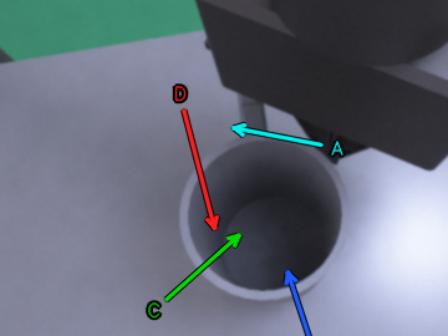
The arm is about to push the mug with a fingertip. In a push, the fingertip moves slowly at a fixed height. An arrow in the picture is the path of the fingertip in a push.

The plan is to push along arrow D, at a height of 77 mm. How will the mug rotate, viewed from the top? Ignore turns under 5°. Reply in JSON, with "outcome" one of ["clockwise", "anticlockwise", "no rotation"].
{"outcome": "anticlockwise"}
